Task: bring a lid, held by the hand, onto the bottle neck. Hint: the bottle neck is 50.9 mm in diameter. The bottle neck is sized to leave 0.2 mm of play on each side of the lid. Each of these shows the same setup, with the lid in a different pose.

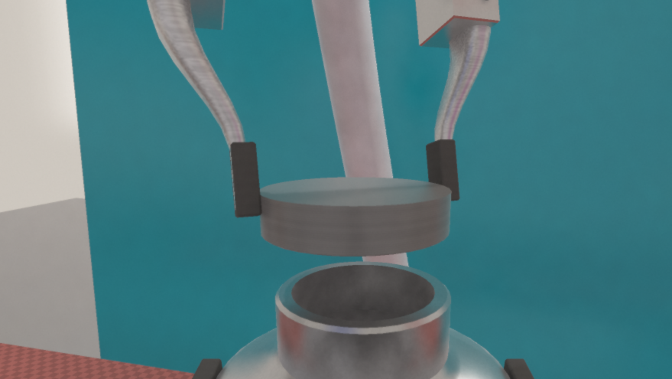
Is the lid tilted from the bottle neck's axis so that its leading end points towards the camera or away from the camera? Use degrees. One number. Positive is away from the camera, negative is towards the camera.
0
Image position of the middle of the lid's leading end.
(355, 228)
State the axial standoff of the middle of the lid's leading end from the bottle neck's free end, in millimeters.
16.7 mm

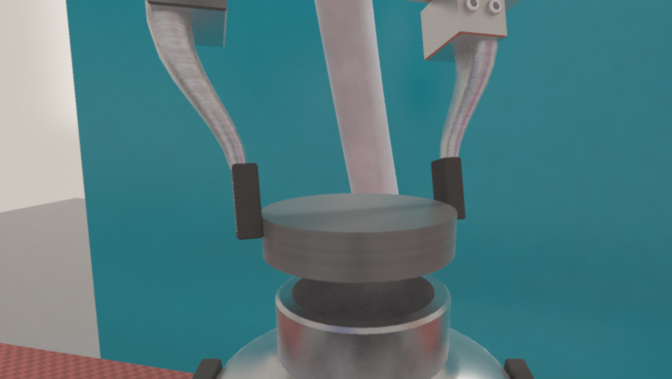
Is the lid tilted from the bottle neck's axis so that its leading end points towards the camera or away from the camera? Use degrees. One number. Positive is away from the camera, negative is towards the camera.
0
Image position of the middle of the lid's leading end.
(359, 248)
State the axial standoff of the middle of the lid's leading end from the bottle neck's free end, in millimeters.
11.5 mm

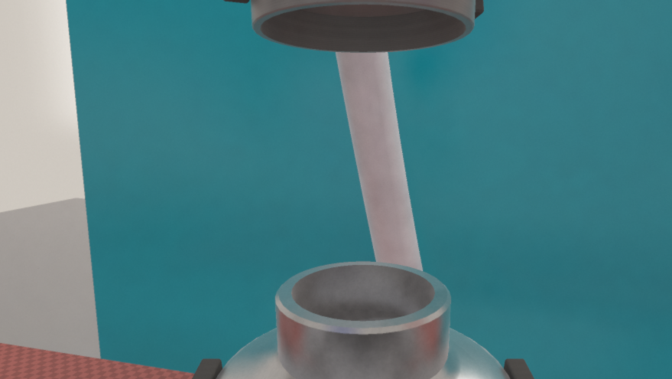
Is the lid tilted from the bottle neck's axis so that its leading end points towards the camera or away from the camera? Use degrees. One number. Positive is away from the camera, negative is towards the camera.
0
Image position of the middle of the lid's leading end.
(363, 33)
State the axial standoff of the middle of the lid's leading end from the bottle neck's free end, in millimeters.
69.4 mm

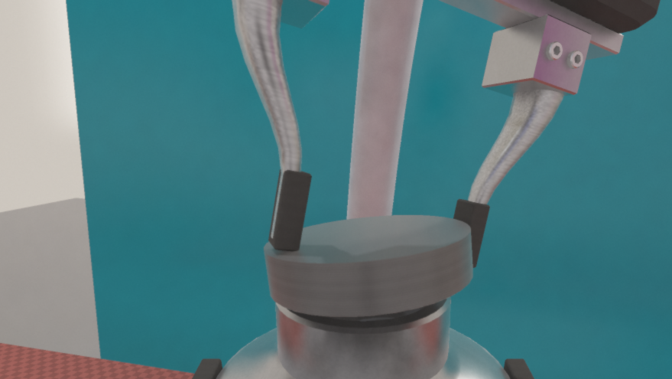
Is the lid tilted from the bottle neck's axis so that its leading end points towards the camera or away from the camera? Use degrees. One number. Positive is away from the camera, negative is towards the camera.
-3
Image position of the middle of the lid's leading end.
(370, 276)
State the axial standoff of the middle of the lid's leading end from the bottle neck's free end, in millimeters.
5.9 mm
